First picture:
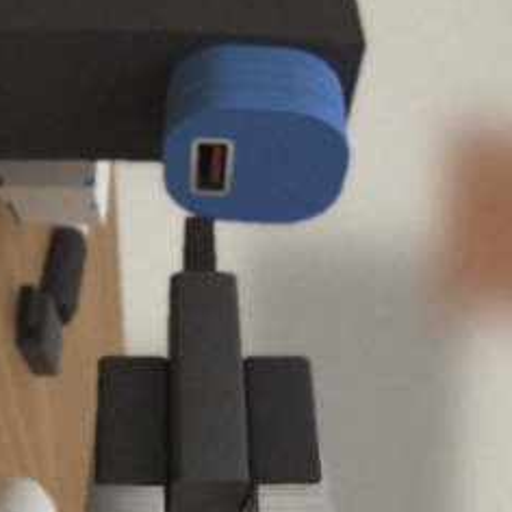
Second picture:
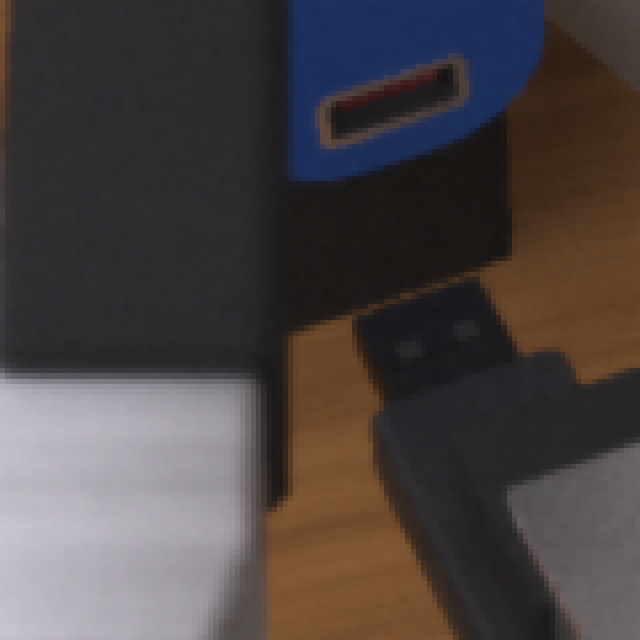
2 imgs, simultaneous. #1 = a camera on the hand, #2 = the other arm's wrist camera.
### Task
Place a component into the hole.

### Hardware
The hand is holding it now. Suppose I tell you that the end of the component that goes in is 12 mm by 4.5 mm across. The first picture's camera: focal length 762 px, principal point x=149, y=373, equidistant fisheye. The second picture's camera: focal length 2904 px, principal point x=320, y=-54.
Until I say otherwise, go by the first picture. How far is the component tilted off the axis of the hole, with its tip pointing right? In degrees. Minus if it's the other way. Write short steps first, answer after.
Tip at x=197, y=239
30 mm back along its center line: x=204, y=414
If it were straight, that would be at x=189, y=414
The difference has a component of 14.6 px right
At about 7.31 px/mm, that's 14.6 / 7.31 = 2.0 mm
Its rear end leans asin(2.0 / 30) = 4° that way, so its tip points left
Final answer: -4

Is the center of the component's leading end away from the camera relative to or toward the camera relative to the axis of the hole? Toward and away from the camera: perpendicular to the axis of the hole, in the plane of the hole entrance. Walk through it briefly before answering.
The first picture: tip at x=197, y=239, hole at x=211, y=167
The second picture: tip at x=415, y=311, hole at x=393, y=102
Let g be the gap along the axis, d the offset away from the first picture's camera, and s the offset to the right in the first picture
s ≈ -2.0 mm
In the first picture it looks 11.3 mm out along the axis: 0.73 g + 0.68 d + 0.01 s = 11.3
In the second picture it looks -6.8 mm across the axis (right is positive): 0.97 d + 0.23 s = -6.8
Solving: g = 21.6 mm, d = -6.5 mm
Final answer: Toward

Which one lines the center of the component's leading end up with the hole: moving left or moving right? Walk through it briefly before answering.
Tip at x=197, y=239, hole at x=211, y=167
Gap along the axis ≈ 21.6 mm
Pushed straight in, it lands at x=201, y=142
Its miss has a component of 11.1 px left
Scale that way ≈ 5.66 px/mm
Offset = 11.1 / 5.66 = 2.0 mm
Final answer: Right

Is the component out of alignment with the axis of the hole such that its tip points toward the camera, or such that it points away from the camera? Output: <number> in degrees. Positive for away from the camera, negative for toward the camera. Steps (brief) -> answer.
Tip at x=197, y=239
30 mm back along its center line: x=204, y=414
If it were straight, that would be at x=189, y=414
The difference has a component of 0.5 px away from the camera
At about 3.04 px/mm, that's 0.5 / 3.04 = 0.2 mm
Its rear end leans asin(0.2 / 30) = 0° that way
Final answer: 0
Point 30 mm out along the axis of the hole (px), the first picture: x=207, y=307
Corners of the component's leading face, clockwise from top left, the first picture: x=184, y=215, x=214, y=215, x=209, y=261, x=181, y=261
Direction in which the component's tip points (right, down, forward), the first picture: [0.00, -0.89, 0.46]
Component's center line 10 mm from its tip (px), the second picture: x=458, y=393
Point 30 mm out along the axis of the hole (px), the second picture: x=519, y=345
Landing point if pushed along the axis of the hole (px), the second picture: x=330, y=138
